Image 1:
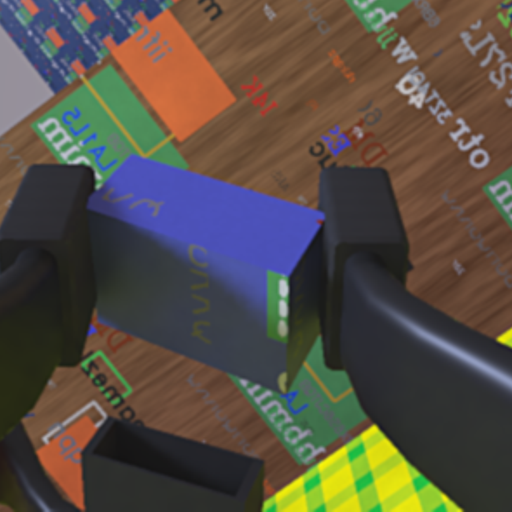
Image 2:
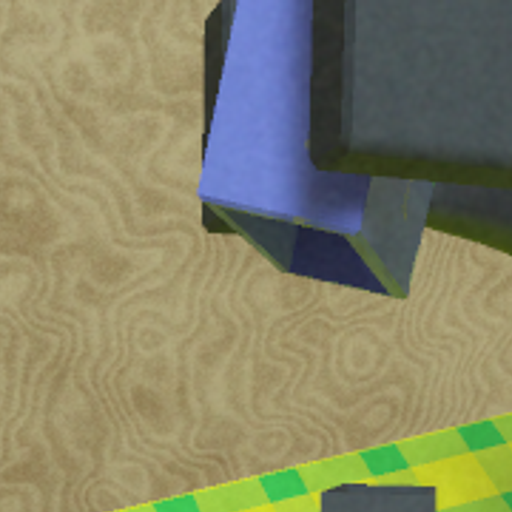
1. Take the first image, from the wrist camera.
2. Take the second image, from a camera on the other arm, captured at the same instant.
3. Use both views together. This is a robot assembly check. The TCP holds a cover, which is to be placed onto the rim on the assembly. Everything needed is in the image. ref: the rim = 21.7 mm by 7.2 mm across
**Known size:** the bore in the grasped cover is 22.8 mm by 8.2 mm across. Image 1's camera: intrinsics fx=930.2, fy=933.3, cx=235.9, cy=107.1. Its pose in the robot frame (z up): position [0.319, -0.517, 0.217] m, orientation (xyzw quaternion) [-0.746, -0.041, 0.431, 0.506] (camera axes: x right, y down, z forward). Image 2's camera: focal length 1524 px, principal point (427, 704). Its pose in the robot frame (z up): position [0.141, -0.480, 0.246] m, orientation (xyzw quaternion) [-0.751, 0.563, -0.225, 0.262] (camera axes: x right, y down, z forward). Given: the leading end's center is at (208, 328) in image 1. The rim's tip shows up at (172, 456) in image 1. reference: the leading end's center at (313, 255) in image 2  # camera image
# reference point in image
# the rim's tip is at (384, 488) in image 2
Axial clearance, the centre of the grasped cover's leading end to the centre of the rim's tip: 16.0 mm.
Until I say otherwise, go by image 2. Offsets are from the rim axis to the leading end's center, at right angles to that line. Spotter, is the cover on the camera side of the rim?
No
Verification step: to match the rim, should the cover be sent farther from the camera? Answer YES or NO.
NO
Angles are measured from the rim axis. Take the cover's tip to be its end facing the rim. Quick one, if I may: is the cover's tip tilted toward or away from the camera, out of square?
Toward
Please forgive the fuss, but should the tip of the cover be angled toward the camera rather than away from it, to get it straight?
No
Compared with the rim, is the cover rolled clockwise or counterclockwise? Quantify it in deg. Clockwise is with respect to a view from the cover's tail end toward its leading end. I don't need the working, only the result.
6° clockwise
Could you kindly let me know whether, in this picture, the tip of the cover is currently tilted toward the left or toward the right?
The tip is tilted toward the left.
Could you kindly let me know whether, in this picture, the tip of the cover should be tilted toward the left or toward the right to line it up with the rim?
The tip should be tilted toward the right.
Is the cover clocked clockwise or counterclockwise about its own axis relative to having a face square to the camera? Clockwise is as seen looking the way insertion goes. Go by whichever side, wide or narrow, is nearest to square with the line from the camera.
clockwise
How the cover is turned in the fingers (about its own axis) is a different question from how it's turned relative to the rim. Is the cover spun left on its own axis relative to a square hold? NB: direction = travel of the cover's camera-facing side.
yes
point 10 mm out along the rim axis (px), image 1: (170, 391)
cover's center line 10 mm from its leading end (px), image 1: (206, 268)
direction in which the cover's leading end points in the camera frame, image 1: [0.02, 0.82, 0.57]
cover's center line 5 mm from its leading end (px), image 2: (329, 184)
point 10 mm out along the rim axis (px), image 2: (387, 343)
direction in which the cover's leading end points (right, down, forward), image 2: [-0.23, 0.97, 0.12]
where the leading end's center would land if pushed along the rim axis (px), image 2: (309, 485)
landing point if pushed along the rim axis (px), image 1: (208, 432)
